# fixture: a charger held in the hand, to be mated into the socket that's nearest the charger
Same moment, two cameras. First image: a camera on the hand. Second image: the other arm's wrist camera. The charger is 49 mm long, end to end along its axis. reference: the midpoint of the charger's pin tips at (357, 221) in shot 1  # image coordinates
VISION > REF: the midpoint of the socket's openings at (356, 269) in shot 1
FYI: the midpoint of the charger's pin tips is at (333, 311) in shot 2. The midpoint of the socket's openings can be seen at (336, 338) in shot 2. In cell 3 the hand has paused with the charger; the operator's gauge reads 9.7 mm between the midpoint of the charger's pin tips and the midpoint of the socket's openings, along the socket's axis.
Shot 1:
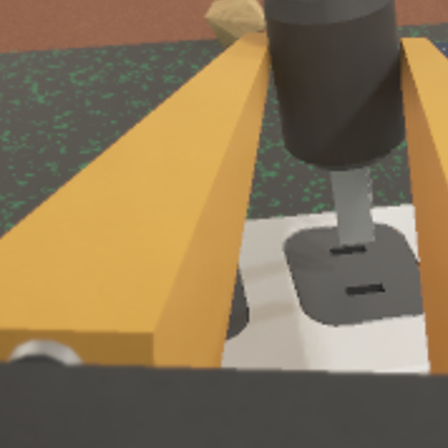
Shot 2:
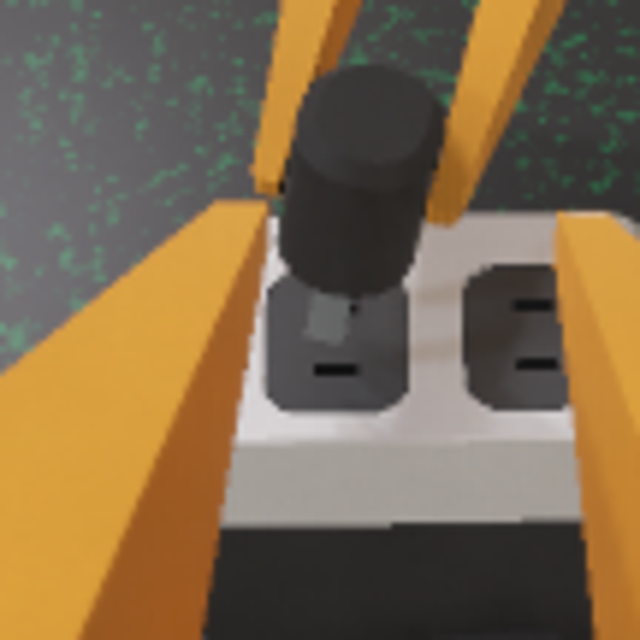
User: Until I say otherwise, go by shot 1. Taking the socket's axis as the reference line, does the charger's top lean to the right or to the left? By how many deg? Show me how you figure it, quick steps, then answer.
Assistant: Bottom at (357, 221)
30 mm back along its center line: (339, 80)
If it were straight, that would be at (364, 75)
The difference has a component of 25.3 px to the left
At about 5.62 px/mm, that's 25.3 / 5.62 = 4.5 mm
Its top leans asin(4.5 / 30) = 9° that way, so its bottom points to the right
Final answer: 9 deg left
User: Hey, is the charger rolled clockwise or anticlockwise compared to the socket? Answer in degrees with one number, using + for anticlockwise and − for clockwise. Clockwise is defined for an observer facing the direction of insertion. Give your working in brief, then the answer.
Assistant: Across its bottom, its midline runs from (340, 223) to (373, 220)
Matched to the socket, that would run from (341, 225) to (373, 217)
So it's rolled about 14° clockwise
Final answer: -14
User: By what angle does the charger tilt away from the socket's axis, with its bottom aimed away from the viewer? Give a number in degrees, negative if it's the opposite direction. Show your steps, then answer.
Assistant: If it were straight, the charger would be seen about 58° from end-on
It's seen about 55° from end-on
Its top leans 58 - 55 = 3° toward the viewer, so its bottom points away from the viewer
Final answer: 3
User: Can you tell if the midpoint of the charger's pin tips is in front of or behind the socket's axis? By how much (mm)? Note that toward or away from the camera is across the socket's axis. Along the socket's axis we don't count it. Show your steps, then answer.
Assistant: Shot 1: bottom at (357, 221), socket at (356, 269)
Shot 2: bottom at (333, 311), socket at (336, 338)
Let g be the gap along the axis, d the offset away from shot 1's camera, and s the offset to the right in shot 1
s ≈ -0.3 mm
In shot 1 it looks 8.6 mm out along the axis: 0.82 g + 0.57 d = 8.6
In shot 2 it looks 4.7 mm out along the axis: 0.58 g - 0.76 d + 0.28 s = 4.7
Solving: g = 9.7 mm, d = 1.1 mm
Final answer: 1.1 mm behind
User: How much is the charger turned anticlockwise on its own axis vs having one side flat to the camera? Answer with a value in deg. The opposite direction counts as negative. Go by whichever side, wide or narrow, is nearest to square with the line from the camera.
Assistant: -4
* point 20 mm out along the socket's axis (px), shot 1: (361, 176)
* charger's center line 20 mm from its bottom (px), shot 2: (348, 236)
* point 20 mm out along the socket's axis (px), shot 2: (331, 268)
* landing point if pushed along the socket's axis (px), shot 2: (336, 344)
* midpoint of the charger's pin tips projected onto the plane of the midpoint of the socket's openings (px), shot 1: (354, 265)
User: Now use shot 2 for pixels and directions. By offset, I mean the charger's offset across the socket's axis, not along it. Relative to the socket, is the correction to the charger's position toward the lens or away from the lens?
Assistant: Away from the lens
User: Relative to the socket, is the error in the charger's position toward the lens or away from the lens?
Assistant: Toward the lens
